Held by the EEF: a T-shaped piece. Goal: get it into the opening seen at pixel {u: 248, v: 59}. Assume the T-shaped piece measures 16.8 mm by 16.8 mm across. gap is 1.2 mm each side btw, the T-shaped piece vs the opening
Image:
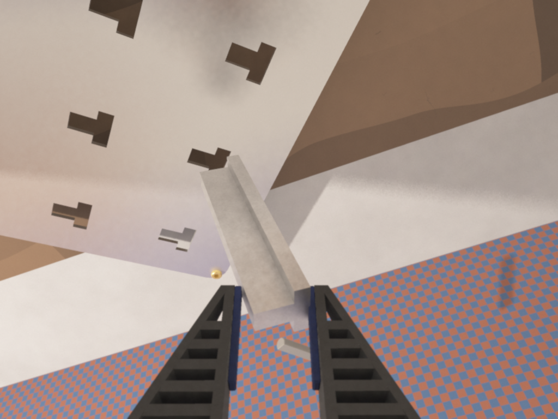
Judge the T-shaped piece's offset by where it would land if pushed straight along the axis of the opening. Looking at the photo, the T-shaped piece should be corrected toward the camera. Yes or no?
Yes
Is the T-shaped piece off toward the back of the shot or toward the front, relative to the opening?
Toward the back
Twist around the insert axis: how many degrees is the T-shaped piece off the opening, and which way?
23.5°, counterclockwise
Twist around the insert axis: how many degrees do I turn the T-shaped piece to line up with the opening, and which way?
23.5°, clockwise
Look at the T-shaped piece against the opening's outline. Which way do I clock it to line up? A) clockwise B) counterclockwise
A
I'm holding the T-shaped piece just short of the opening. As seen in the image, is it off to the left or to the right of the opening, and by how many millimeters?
To the left, 15.0 mm
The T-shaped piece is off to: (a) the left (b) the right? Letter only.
a
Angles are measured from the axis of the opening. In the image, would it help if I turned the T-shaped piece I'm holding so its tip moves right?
Yes
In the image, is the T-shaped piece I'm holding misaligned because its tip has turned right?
No
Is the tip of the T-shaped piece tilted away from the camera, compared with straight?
Yes
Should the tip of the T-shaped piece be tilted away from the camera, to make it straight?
No
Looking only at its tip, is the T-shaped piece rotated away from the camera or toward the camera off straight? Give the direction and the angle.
Away from the camera, 6.2°
